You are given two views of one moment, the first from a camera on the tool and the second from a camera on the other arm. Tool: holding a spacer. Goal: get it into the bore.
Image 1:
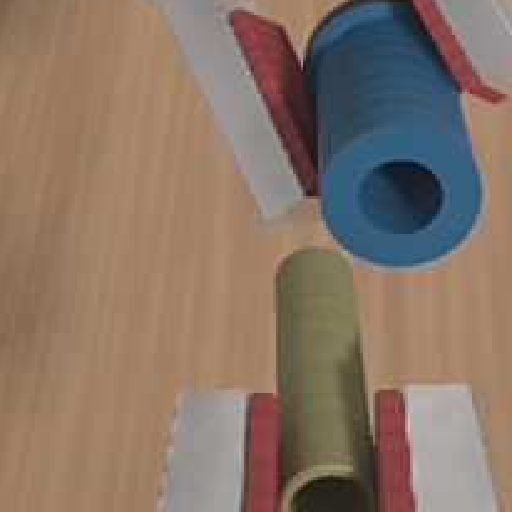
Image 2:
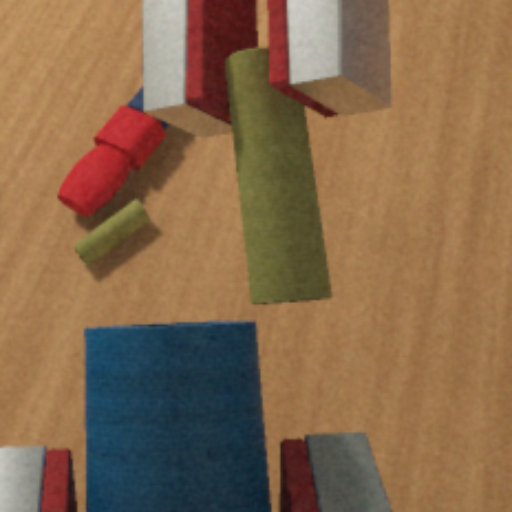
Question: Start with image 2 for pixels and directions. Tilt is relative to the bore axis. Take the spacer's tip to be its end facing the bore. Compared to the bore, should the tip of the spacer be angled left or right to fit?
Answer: Left.

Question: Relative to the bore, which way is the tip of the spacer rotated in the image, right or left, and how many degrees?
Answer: Right, 2 degrees

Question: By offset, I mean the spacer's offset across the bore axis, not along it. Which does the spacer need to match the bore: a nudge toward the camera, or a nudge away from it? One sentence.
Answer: It needs a nudge toward the camera.

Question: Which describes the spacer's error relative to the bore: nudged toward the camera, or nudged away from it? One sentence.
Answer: It's nudged away from the camera.

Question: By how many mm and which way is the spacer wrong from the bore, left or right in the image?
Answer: 10.8 mm right

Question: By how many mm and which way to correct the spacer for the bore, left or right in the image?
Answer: 10.8 mm left

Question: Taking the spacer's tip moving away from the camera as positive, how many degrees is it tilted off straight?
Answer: -2°

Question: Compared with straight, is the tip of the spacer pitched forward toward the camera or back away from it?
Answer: The tip is pitched forward toward the camera.
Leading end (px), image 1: (314, 280)
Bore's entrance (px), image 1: (400, 197)
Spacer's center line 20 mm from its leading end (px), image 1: (327, 479)
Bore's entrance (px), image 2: (170, 324)
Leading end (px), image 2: (291, 301)
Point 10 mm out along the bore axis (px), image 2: (164, 203)
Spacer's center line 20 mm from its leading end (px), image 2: (263, 78)
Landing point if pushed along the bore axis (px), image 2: (293, 319)
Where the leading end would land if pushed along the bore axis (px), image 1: (313, 269)

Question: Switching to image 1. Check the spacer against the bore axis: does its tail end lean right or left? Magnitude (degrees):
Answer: Right, 2 degrees

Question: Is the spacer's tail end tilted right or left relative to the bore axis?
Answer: Right
